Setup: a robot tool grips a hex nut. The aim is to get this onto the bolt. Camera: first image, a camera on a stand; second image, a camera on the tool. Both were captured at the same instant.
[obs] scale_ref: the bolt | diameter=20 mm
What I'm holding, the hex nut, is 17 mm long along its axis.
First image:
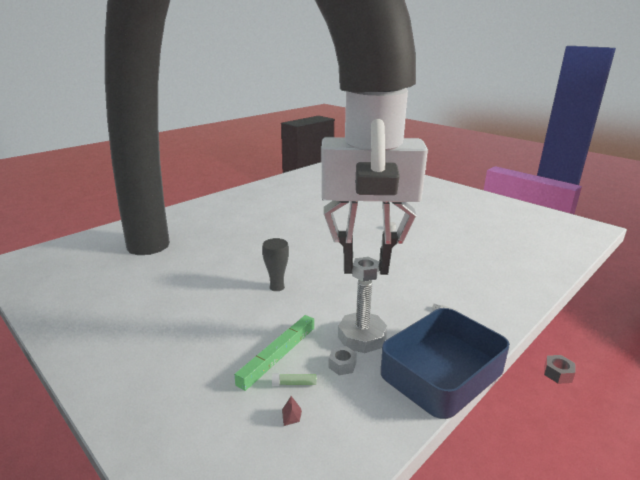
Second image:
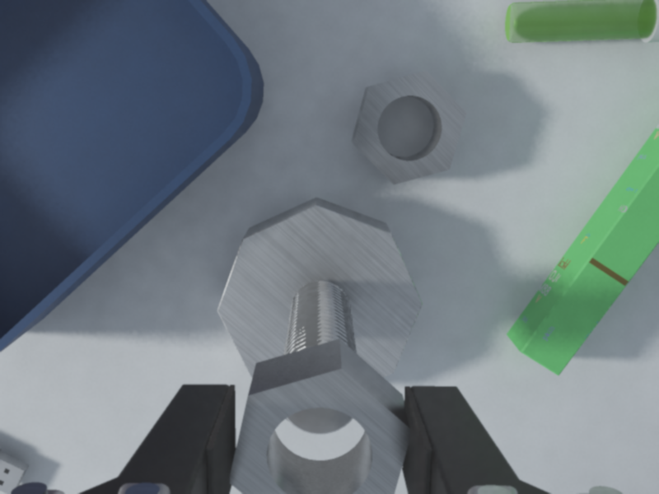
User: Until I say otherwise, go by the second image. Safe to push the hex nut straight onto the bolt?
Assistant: Yes. It's lined up and straight, so guide it straight on.
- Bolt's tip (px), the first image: (365, 281)
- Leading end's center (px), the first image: (365, 274)
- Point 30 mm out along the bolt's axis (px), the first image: (366, 261)
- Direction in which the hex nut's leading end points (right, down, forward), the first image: [-0.01, 0.90, 0.43]
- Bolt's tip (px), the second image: (319, 397)
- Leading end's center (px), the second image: (320, 417)
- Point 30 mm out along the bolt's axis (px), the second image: (319, 462)
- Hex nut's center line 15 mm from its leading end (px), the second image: (319, 451)
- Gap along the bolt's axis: 10.4 mm
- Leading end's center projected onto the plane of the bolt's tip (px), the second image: (320, 397)
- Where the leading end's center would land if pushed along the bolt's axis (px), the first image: (365, 281)
